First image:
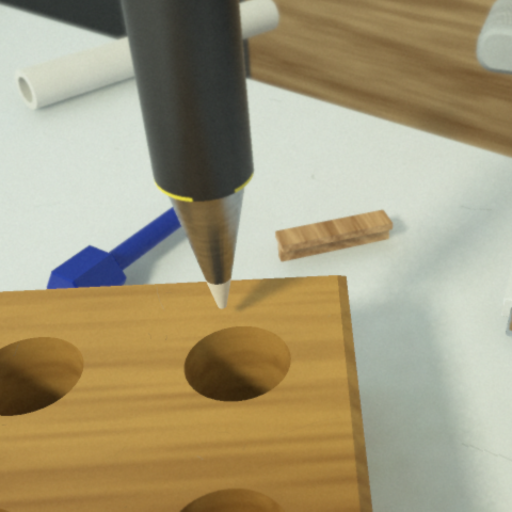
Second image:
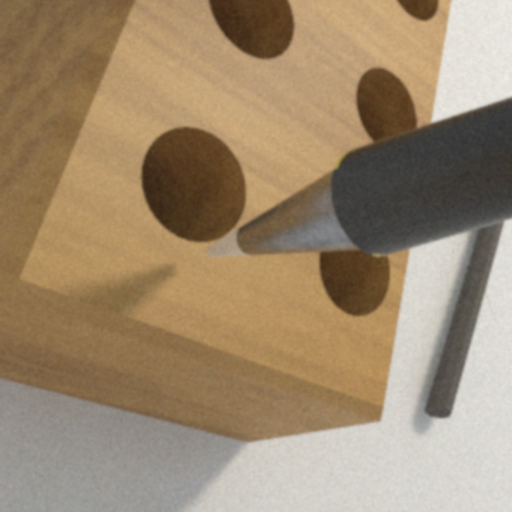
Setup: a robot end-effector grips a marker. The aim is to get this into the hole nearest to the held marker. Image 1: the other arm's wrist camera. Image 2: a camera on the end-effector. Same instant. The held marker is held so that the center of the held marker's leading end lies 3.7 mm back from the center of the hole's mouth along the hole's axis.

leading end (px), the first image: (222, 305)
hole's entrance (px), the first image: (237, 361)
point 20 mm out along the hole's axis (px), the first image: (227, 273)
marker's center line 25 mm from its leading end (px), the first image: (207, 197)
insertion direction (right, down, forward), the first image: [-0.02, 0.82, 0.57]
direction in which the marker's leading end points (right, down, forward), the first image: [-0.03, 0.78, 0.62]
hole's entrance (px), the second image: (197, 184)
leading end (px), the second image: (211, 251)
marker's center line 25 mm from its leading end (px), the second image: (343, 210)
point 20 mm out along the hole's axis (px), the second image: (296, 156)
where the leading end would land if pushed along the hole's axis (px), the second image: (193, 256)
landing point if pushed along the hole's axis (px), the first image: (224, 320)

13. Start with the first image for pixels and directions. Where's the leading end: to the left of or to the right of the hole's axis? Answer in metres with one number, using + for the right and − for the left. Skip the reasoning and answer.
-0.002

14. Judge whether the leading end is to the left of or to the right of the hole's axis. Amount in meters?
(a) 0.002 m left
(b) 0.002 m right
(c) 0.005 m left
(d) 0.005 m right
a

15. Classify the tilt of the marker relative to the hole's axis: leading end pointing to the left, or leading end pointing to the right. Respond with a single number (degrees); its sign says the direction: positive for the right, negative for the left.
0

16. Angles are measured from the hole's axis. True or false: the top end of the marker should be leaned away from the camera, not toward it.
True

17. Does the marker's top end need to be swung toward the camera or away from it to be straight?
The top end needs to be swung away from the camera.

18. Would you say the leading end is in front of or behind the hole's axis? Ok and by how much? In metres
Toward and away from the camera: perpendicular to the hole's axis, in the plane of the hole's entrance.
0.011 m behind

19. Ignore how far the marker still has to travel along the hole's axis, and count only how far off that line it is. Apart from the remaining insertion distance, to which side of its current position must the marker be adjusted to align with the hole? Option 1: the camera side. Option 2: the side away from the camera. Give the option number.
1
